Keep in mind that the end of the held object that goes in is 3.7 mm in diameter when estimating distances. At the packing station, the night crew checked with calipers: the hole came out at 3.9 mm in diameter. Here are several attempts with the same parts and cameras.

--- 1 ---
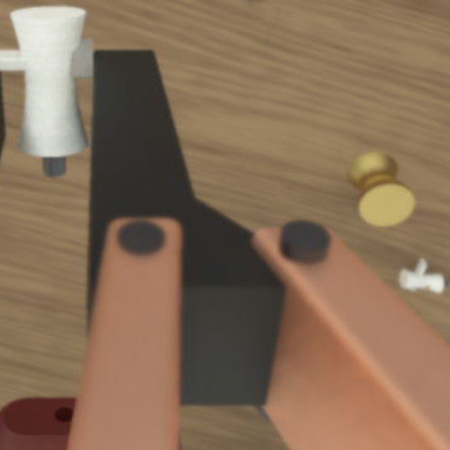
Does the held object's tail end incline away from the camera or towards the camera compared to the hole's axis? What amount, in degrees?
Away, 6 degrees
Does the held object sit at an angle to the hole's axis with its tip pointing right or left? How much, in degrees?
0 degrees
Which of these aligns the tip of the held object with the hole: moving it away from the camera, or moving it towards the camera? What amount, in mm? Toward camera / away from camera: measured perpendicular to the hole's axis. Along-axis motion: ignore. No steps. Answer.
Away, 1.4 mm
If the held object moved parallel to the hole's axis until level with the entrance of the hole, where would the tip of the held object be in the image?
[62, 419]

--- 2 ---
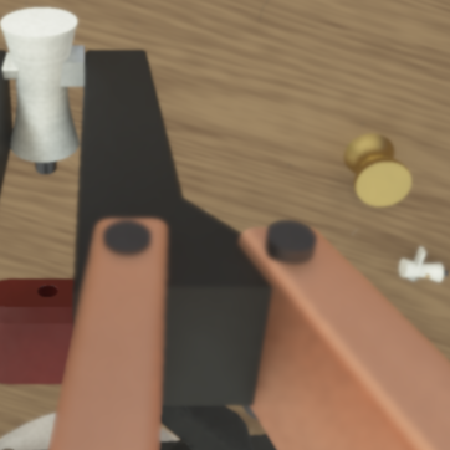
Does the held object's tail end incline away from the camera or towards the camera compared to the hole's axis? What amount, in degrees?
Towards, 9 degrees
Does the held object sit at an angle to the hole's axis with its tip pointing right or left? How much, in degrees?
Right, 1 degree
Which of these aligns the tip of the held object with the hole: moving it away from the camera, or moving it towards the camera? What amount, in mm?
Away, 7.1 mm
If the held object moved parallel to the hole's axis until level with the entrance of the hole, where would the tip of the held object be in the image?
[50, 313]

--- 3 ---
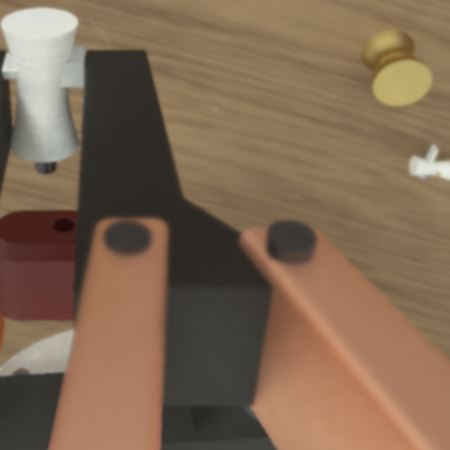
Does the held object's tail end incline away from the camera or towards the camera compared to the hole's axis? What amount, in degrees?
0 degrees
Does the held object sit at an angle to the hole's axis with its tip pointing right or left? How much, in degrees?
0 degrees
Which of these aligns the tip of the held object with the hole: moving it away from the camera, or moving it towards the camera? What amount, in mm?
Towards, 0.3 mm
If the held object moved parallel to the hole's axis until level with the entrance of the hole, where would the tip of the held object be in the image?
[48, 224]

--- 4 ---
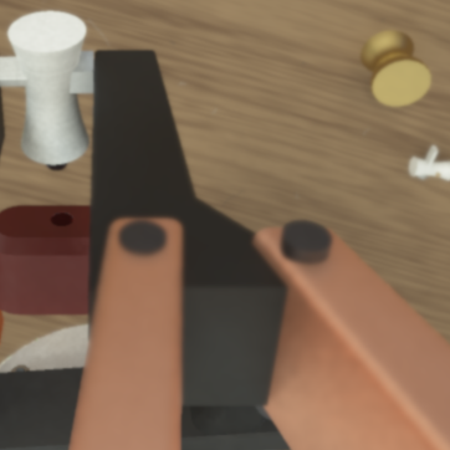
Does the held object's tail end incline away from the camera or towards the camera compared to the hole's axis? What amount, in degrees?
Towards, 9 degrees
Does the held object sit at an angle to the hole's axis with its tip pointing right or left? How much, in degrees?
Right, 1 degree
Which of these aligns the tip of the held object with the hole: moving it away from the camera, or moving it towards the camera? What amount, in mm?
Towards, 0.8 mm
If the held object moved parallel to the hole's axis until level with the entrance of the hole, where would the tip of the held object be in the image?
[59, 216]

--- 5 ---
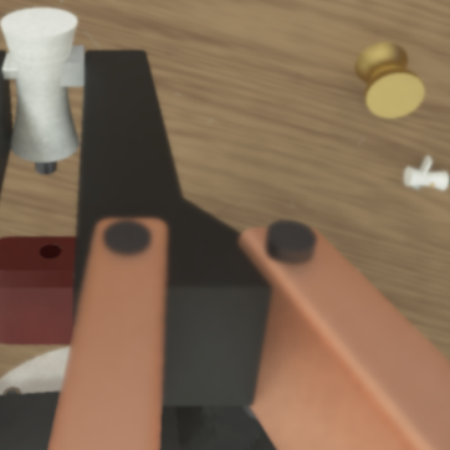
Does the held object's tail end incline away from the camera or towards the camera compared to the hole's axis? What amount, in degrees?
0 degrees
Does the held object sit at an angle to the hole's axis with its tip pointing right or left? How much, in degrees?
0 degrees
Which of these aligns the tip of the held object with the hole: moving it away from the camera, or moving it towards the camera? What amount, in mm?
0.0 mm
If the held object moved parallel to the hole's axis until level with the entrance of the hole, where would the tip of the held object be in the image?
[50, 250]

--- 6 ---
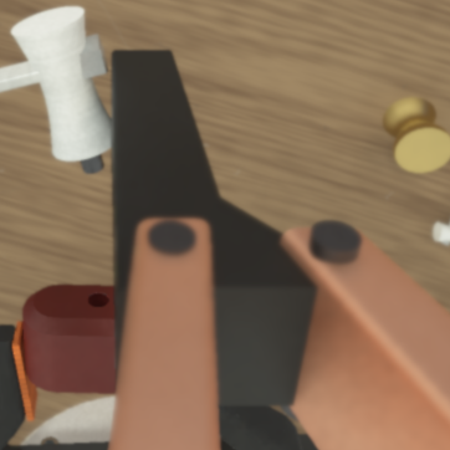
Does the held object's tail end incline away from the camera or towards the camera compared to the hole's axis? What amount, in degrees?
Away, 1 degree
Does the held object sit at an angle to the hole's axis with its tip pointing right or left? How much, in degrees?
Right, 15 degrees
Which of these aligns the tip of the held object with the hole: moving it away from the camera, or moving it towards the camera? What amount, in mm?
Away, 0.8 mm
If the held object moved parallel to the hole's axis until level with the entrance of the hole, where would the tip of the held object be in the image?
[94, 302]

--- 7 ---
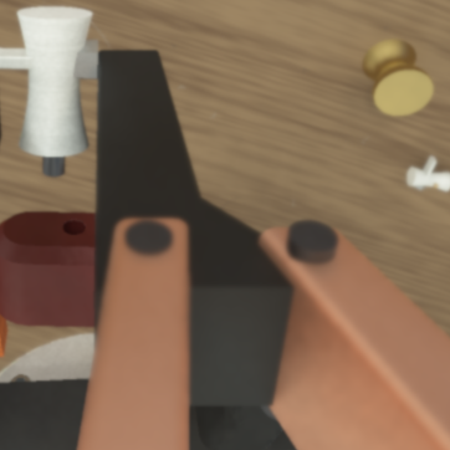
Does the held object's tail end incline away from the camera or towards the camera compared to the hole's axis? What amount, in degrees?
Away, 12 degrees
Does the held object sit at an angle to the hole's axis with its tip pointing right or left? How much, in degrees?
Left, 1 degree
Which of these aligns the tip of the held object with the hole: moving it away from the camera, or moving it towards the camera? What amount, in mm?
Towards, 1.2 mm
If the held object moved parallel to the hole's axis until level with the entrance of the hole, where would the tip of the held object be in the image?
[54, 222]

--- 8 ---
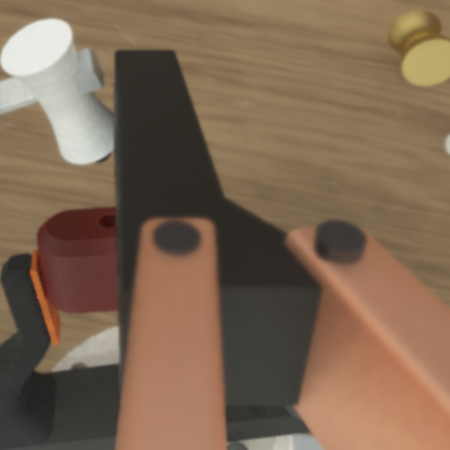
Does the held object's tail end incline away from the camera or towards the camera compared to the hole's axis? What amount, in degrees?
Towards, 16 degrees
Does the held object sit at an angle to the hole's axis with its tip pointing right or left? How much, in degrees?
Right, 17 degrees
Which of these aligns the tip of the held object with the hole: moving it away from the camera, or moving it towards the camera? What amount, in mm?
Away, 2.9 mm
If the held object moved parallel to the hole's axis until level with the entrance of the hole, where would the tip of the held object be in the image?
[109, 230]
